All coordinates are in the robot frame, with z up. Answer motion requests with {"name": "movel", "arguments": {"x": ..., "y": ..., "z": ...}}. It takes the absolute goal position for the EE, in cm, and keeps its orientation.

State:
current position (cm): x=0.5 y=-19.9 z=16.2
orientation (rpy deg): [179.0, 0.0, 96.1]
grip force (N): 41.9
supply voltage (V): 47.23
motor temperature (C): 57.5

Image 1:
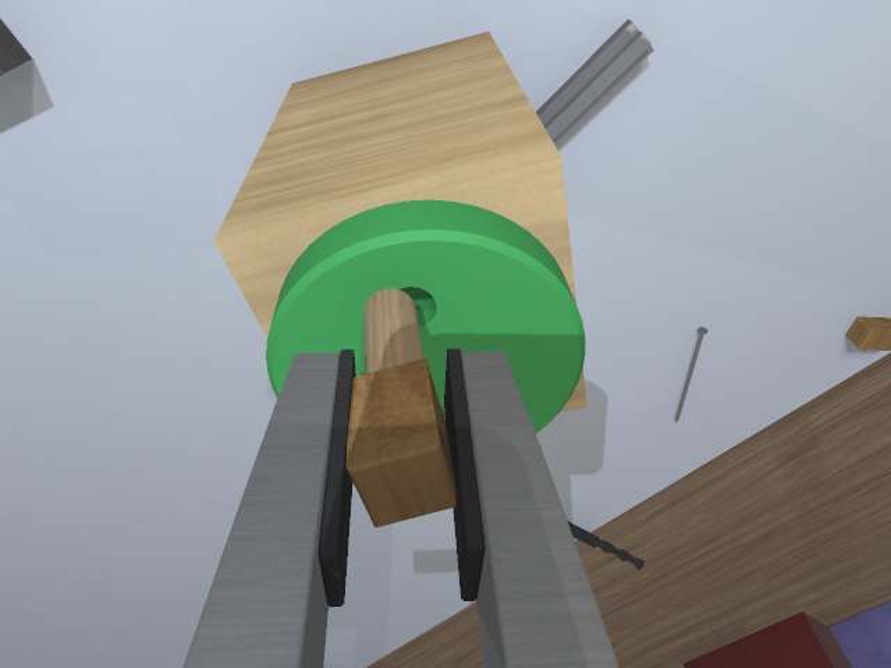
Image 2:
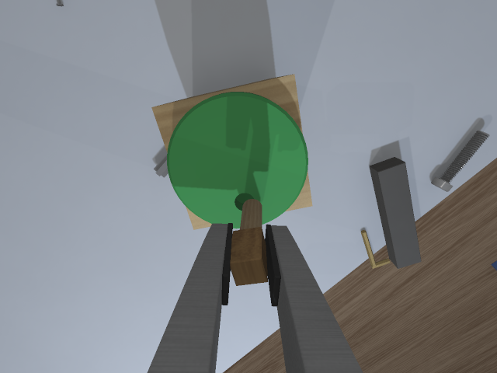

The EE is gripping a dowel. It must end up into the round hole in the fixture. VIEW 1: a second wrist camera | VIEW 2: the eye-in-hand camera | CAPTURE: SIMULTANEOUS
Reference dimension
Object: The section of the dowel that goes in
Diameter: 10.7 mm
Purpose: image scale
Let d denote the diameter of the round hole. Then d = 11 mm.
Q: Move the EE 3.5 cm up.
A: {"name": "movel", "arguments": {"x": 0.5, "y": -19.9, "z": 19.7}}
